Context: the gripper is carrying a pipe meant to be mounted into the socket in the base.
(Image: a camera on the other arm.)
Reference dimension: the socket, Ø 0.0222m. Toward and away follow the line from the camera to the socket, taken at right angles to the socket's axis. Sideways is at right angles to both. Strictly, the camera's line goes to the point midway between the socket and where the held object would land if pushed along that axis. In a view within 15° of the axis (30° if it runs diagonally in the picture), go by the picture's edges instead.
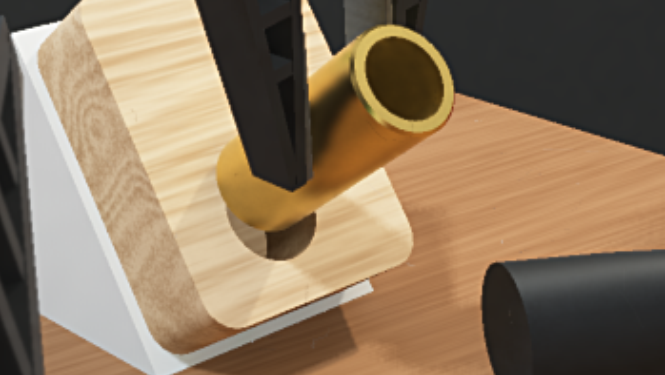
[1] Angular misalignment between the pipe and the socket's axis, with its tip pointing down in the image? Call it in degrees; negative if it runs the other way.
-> 2
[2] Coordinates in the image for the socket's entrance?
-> (271, 210)
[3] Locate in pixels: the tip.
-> (263, 181)
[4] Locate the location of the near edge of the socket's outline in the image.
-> (234, 233)
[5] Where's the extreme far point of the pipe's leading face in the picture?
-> (298, 160)
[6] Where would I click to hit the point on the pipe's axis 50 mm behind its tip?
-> (397, 83)
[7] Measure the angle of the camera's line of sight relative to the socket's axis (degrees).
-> 37°
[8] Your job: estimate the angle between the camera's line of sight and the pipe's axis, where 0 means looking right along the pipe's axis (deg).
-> 36°
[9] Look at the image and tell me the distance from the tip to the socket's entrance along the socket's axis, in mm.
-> 2.6 mm
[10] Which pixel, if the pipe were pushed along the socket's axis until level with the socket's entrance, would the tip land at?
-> (256, 185)
